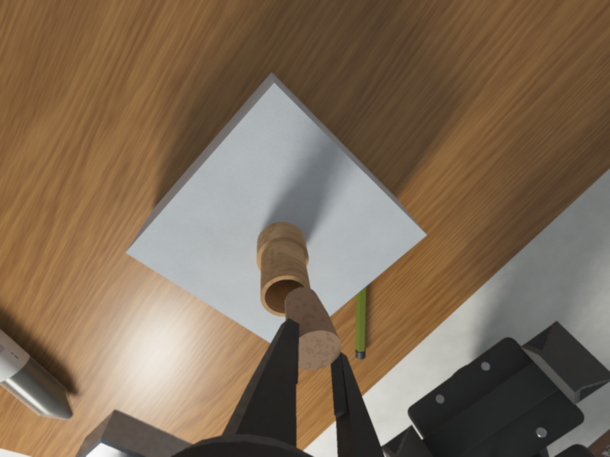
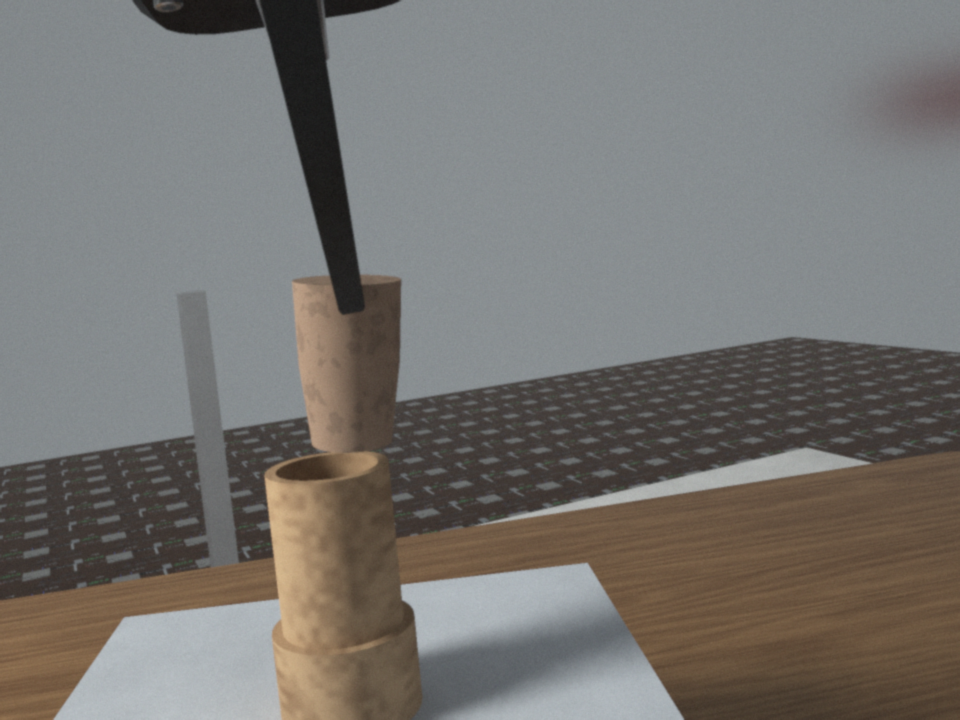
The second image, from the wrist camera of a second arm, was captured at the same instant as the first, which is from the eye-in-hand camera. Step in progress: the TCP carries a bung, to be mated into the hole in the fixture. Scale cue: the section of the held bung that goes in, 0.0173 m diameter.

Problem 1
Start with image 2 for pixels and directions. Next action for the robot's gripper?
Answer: Swing the bung's rear end 3.9° left and 3.4° farther from the camera, pivoting on its tip. Move the bung 4.8 mm left and 3.8 mm farther from the camera. Then slide it straight in.
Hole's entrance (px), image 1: (286, 296)
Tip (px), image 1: (301, 300)
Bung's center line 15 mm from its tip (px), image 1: (308, 325)
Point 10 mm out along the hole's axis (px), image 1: (287, 312)
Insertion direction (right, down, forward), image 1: [-0.10, -0.46, 0.88]
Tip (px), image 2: (352, 441)
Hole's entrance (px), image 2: (327, 466)
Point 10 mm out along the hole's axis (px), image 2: (321, 411)
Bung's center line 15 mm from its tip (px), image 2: (349, 357)
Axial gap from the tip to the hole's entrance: 4.8 mm
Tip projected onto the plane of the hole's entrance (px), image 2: (354, 468)
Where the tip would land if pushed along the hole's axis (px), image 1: (300, 293)
